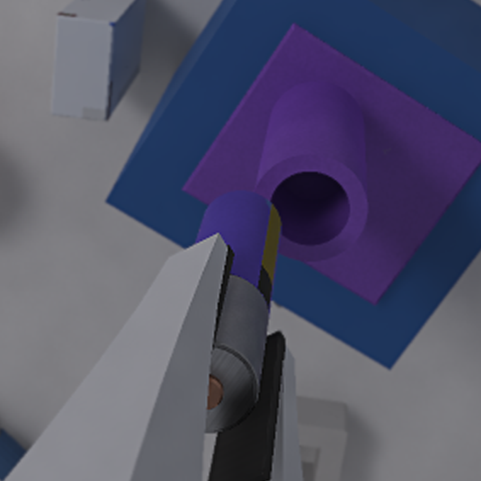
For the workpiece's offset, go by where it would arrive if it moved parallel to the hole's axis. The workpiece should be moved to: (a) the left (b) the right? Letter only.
b
